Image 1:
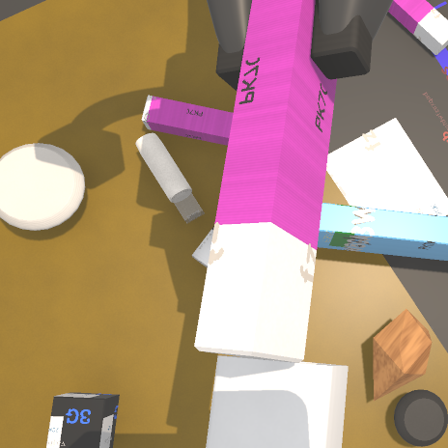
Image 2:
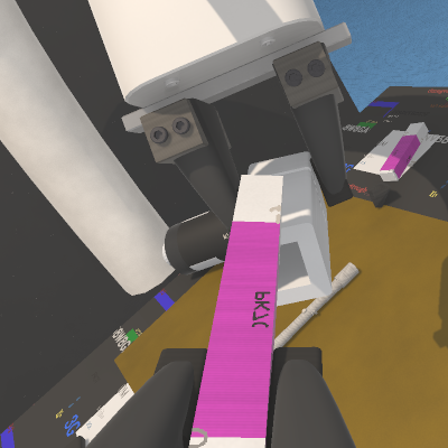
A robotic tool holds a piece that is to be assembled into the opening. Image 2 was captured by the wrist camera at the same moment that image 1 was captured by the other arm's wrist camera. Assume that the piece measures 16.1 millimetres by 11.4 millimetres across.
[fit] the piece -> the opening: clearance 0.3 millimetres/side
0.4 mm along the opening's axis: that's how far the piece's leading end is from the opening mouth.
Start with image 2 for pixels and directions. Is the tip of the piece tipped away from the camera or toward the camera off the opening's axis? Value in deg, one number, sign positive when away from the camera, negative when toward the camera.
-2
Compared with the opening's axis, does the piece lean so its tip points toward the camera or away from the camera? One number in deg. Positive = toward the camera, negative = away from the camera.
2
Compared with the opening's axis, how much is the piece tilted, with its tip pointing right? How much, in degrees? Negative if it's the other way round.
0
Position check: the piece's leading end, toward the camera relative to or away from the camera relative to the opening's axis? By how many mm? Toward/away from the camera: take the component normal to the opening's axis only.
24.4 mm toward
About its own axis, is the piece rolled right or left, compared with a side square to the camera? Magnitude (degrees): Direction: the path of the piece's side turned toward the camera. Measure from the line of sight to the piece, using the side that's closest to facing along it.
5° left
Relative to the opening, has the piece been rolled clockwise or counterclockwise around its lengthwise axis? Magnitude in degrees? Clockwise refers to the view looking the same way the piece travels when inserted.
17° clockwise
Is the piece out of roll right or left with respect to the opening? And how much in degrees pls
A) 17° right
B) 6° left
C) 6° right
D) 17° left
A
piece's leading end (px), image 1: (251, 357)
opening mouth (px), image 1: (289, 361)
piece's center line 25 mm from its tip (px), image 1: (271, 218)
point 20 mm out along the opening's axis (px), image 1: (298, 273)
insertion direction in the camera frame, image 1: [-0.09, 0.98, -0.18]
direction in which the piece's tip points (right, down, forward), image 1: [-0.11, 0.97, -0.21]
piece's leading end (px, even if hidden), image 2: (262, 198)
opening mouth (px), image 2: (285, 267)
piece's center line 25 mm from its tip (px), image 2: (254, 258)
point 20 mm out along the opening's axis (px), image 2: (282, 317)
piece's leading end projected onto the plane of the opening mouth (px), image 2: (262, 197)
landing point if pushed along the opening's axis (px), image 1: (251, 359)
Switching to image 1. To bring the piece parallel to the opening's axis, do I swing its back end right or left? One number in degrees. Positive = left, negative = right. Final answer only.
1
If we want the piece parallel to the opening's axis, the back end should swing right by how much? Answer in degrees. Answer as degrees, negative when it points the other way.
-1
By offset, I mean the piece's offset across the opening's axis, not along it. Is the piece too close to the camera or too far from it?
Too close
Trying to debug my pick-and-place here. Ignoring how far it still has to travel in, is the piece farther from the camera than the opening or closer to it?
Closer
